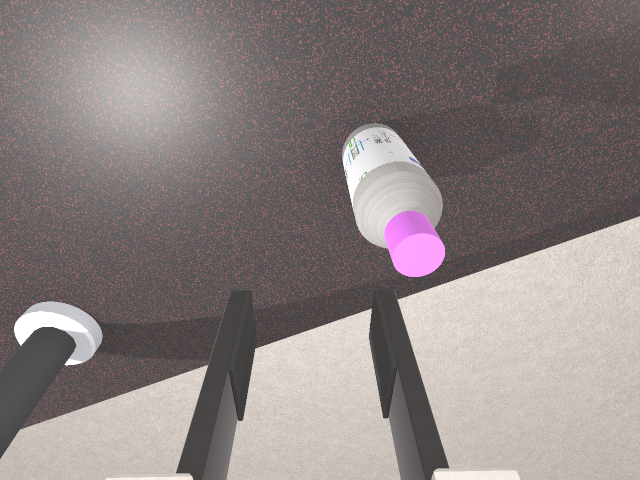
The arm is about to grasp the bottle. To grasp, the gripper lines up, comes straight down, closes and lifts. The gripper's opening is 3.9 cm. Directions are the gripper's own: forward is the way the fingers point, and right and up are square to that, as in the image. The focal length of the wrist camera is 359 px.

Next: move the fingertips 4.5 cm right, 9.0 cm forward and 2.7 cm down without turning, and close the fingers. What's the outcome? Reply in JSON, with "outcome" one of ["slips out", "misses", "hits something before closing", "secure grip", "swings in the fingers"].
{"outcome": "hits something before closing"}

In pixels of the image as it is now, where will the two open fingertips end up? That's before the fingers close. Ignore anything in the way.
[355, 241] and [421, 240]

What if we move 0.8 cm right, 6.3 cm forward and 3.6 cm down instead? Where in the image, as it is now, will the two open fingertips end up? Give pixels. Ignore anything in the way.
[291, 283] and [363, 282]

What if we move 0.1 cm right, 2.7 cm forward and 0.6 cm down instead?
[267, 280] and [362, 279]

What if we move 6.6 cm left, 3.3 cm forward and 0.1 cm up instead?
[101, 257] and [197, 257]

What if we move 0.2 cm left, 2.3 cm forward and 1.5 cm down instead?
[260, 303] and [355, 303]
